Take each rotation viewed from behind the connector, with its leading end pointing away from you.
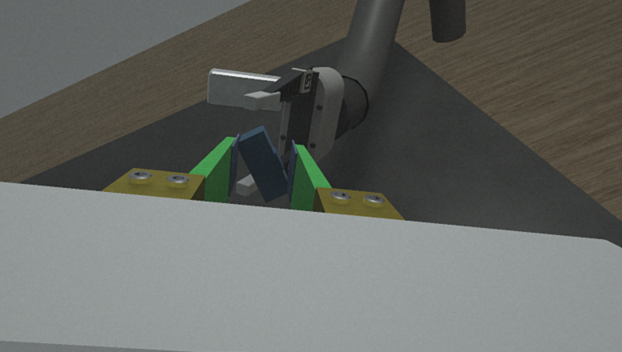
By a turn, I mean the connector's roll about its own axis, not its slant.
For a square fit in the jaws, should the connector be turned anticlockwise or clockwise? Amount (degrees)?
Clockwise, 31 degrees

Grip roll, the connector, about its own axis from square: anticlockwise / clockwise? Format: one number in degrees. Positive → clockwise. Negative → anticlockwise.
-31
